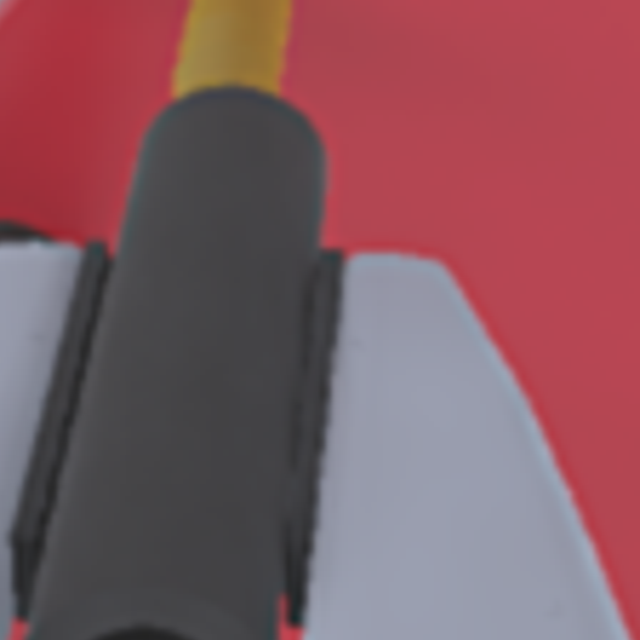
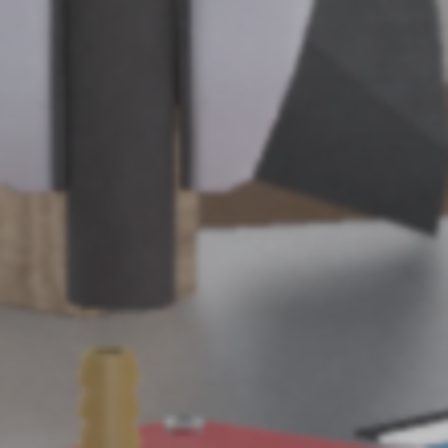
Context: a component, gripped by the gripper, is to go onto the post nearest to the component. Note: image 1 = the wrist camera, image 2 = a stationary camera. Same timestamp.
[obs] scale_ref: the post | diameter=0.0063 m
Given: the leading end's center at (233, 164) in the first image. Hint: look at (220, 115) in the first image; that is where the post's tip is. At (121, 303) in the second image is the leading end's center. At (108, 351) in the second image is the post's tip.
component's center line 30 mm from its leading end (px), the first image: (173, 521)
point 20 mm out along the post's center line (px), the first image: (178, 334)
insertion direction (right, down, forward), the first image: [-0.03, -0.46, 0.89]
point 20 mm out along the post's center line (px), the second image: (106, 149)
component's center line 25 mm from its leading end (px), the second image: (122, 49)
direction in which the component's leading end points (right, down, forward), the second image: [0.00, 1.00, 0.05]
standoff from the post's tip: 4.8 mm
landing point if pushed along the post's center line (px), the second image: (121, 351)
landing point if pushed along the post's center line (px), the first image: (242, 117)

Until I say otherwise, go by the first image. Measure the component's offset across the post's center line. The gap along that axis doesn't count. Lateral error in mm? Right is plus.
1.3 mm

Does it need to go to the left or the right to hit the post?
left

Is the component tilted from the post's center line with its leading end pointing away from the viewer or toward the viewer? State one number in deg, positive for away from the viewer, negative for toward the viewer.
+2

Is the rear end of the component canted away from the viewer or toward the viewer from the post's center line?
toward

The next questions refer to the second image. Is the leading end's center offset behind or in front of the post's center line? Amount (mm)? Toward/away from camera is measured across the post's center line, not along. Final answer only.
in front, 0.1 mm

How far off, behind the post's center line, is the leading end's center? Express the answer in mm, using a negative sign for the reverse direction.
-0.1
